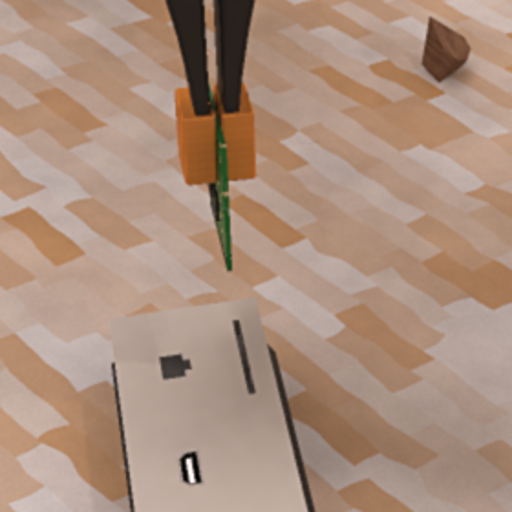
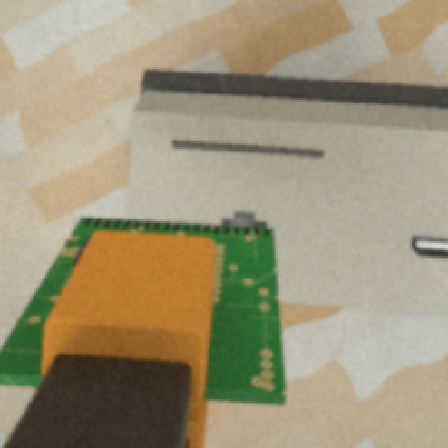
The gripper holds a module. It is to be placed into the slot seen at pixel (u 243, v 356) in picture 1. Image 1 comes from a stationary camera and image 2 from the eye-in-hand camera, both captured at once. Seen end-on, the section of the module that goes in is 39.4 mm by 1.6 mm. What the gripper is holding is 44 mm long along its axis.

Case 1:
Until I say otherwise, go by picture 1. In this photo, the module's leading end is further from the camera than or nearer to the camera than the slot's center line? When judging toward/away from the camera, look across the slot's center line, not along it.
further
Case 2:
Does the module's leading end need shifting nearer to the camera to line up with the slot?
yes
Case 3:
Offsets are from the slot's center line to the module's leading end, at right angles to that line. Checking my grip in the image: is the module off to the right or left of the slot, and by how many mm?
Left, 3 mm
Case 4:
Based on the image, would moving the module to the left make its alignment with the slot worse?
Yes
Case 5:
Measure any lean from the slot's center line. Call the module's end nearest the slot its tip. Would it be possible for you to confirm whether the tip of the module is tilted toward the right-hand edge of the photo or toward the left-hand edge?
It is tilted toward the left-hand edge.
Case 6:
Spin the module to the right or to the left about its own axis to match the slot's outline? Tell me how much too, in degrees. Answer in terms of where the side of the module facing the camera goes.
0.8 degrees left
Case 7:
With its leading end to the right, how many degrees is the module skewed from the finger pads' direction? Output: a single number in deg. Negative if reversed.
0.0
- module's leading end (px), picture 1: [221, 237]
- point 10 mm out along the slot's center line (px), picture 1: [241, 330]
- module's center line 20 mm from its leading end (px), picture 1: [218, 181]
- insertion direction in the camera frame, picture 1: [0.04, 0.83, 0.55]
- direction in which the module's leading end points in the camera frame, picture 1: [-0.01, 0.84, 0.55]
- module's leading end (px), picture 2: [176, 225]
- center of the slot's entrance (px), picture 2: [247, 148]
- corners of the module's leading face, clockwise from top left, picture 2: [82, 216], [273, 227], [272, 235], [81, 224]
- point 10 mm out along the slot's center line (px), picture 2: [247, 165]
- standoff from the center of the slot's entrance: 36 mm
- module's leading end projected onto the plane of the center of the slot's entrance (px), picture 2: [194, 153]
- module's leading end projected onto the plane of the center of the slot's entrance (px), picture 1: [231, 331]
